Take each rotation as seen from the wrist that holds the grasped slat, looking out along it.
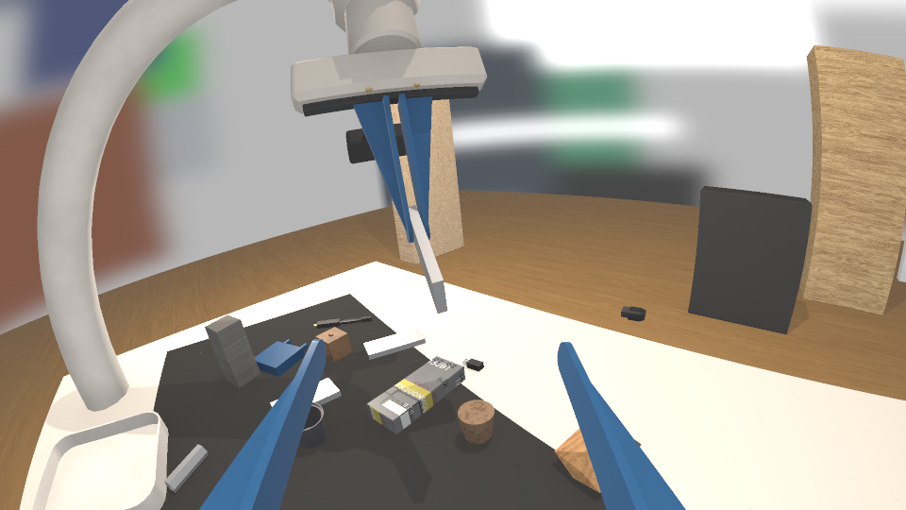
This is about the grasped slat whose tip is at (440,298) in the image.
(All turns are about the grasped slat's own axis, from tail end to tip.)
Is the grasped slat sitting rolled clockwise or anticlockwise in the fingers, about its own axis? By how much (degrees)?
clockwise, 6.5°
